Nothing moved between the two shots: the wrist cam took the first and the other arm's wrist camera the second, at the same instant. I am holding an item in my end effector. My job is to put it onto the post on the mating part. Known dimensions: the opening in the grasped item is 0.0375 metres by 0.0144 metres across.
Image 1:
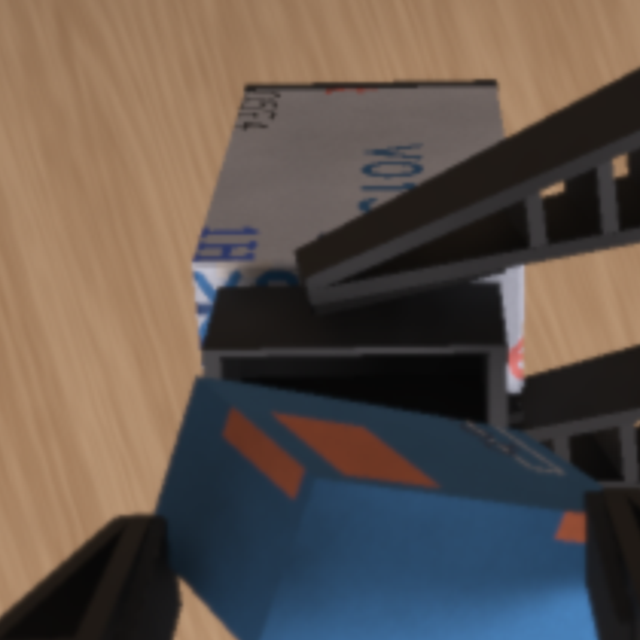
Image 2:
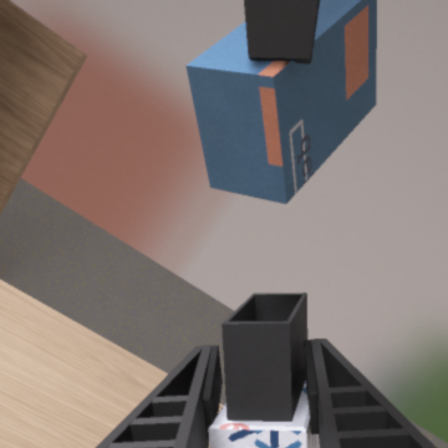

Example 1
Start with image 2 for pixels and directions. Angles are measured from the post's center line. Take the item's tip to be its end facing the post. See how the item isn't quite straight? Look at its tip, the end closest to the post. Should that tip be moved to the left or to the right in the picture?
Left
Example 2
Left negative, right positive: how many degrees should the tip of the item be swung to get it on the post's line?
-4°
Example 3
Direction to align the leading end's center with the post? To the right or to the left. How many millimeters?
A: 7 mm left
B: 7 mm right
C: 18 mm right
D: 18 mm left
A
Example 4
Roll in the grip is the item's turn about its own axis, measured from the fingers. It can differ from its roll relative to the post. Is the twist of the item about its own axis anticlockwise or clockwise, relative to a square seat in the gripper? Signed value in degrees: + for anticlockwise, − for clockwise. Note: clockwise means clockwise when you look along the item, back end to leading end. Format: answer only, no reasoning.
-27
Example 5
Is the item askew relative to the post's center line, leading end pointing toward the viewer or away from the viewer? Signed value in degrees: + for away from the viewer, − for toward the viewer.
31
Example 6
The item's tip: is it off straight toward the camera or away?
Away, by 31°.
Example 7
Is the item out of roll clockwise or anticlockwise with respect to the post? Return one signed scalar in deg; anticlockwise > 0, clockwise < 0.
-24
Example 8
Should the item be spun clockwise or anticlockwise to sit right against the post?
anticlockwise
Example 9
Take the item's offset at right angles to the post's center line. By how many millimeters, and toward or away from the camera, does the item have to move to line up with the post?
1 mm away from the camera.
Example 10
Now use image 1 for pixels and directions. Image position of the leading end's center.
[342, 480]
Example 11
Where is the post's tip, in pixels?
[356, 398]
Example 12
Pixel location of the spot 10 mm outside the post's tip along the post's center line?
[353, 437]
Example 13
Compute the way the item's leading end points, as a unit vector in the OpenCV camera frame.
[-0.51, -0.46, 0.73]
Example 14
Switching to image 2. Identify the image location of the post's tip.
[269, 306]
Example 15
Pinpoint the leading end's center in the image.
[297, 145]
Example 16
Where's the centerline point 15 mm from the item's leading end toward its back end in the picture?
[291, 70]
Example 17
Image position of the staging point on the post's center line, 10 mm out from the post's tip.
[267, 260]
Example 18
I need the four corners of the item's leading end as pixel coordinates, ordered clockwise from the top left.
[210, 188], [306, 96], [376, 106], [286, 205]
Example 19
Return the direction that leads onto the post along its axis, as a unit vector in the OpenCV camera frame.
[0.04, 0.96, 0.28]
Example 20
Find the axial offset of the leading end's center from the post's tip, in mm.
33 mm
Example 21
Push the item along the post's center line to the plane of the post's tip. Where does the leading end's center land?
[301, 306]
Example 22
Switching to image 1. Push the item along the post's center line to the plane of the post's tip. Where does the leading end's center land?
[352, 345]
